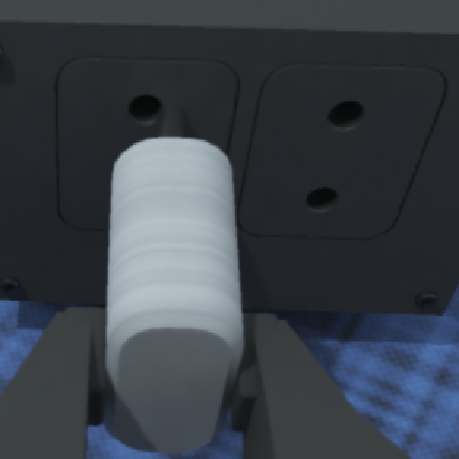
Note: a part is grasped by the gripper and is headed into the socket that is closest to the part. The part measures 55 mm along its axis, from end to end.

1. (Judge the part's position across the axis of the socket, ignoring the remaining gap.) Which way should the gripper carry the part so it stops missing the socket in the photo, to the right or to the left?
It should carry it to the left.
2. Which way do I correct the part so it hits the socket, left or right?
left
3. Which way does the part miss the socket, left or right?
right
